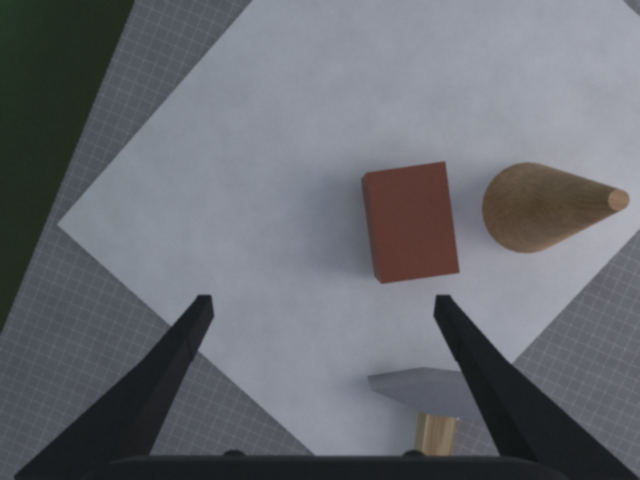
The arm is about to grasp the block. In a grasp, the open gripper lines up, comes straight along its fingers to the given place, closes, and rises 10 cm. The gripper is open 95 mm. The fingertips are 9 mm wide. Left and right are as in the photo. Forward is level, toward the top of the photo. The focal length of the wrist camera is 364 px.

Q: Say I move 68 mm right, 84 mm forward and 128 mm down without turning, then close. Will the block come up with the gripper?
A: No

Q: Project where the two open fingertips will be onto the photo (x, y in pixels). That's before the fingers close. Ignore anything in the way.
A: (349, 161) and (473, 161)

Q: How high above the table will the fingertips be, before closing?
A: 33 mm
